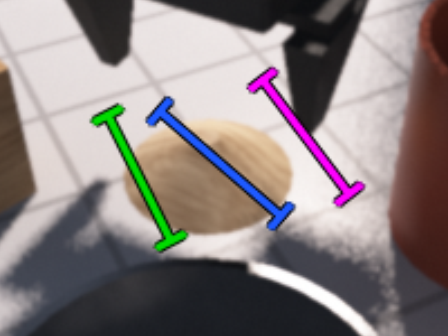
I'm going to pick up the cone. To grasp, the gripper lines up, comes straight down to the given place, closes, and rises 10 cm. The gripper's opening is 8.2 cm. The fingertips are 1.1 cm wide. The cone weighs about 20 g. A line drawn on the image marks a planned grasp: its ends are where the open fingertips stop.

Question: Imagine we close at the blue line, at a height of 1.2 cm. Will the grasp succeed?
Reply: No
